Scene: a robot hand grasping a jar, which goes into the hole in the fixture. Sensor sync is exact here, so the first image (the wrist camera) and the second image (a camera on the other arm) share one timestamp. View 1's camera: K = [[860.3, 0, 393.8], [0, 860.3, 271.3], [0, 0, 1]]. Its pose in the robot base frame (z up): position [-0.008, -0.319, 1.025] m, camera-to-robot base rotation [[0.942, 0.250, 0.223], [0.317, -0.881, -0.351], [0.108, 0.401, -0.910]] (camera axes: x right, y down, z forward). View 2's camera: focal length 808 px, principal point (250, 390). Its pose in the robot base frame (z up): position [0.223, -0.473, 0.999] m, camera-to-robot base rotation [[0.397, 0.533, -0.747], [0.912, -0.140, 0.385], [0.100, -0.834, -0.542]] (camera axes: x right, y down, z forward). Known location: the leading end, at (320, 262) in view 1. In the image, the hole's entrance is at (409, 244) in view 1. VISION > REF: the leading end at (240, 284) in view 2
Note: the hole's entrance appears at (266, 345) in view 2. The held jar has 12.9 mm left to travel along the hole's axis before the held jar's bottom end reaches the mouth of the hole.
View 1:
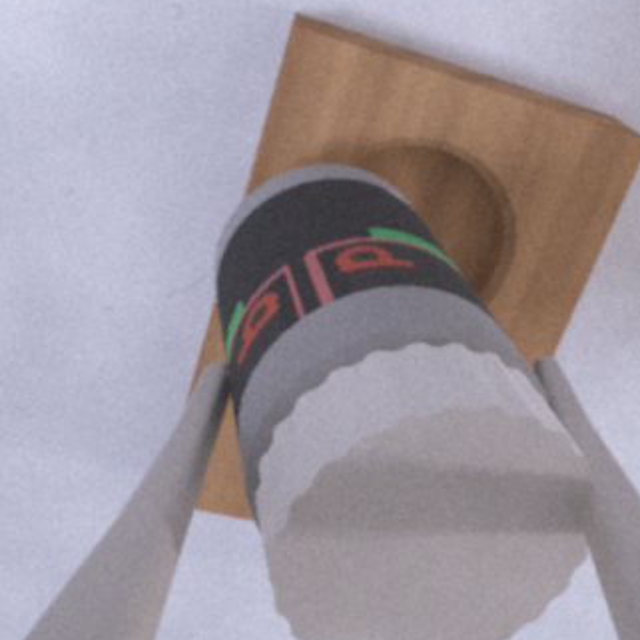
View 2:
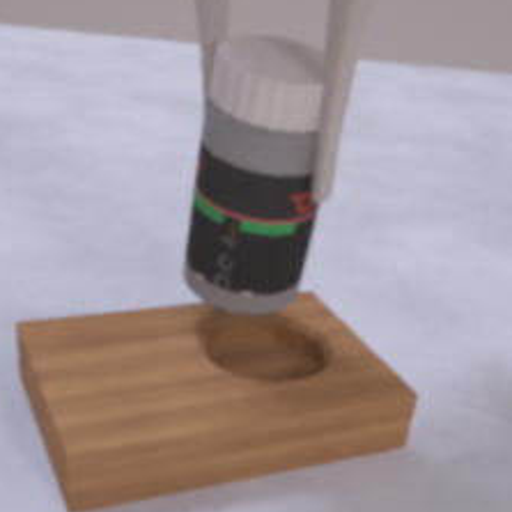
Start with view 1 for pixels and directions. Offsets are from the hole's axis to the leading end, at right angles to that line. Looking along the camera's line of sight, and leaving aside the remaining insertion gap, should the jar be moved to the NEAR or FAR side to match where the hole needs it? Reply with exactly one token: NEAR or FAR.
FAR
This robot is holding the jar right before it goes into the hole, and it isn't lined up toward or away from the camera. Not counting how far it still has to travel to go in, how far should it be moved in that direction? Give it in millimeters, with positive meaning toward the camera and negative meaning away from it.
-5.6 mm
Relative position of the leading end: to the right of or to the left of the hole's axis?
Left
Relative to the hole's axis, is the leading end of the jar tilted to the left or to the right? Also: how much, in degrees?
8 degrees left
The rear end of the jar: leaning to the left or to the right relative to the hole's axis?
Right
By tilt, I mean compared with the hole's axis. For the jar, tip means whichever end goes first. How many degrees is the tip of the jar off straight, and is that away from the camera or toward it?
4°, toward the camera
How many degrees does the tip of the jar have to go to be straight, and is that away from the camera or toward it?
4°, away from the camera
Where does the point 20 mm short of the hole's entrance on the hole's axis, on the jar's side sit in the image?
(423, 288)
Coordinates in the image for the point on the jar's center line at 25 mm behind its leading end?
(350, 332)
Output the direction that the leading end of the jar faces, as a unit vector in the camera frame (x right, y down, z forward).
[-0.25, -0.43, 0.87]
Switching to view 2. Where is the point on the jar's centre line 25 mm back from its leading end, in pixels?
(253, 214)
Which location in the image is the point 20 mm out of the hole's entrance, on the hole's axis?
(273, 287)
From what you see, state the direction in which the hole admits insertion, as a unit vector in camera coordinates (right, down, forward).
[-0.10, 0.83, 0.54]
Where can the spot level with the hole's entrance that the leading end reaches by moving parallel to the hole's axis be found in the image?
(236, 320)
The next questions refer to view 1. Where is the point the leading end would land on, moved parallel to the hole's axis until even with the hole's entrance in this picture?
(318, 235)
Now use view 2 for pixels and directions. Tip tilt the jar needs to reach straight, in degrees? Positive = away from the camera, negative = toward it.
-7°
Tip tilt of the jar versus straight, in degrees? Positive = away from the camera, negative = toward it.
+7°
